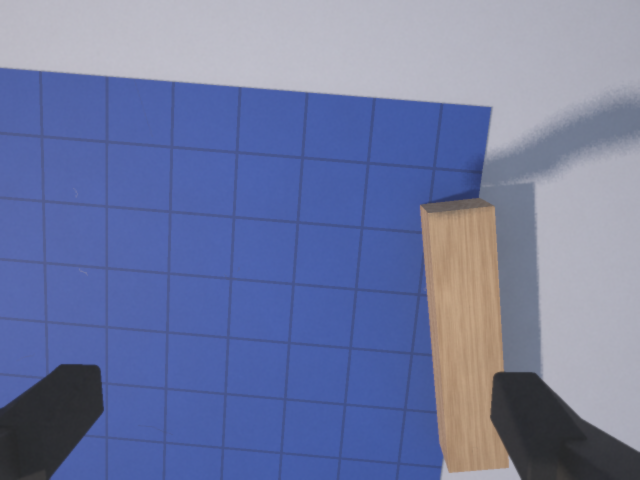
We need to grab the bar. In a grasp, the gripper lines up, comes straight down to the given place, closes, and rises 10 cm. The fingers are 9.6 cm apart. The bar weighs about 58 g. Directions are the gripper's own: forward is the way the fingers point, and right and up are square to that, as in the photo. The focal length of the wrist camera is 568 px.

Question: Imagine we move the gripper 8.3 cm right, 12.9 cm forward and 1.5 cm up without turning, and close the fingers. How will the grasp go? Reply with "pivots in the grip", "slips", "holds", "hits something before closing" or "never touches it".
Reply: holds

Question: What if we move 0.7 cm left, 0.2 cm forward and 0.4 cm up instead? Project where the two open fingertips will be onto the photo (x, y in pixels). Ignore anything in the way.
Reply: [77, 372] and [461, 379]

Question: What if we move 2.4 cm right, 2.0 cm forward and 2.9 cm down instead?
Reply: [218, 450] and [549, 457]
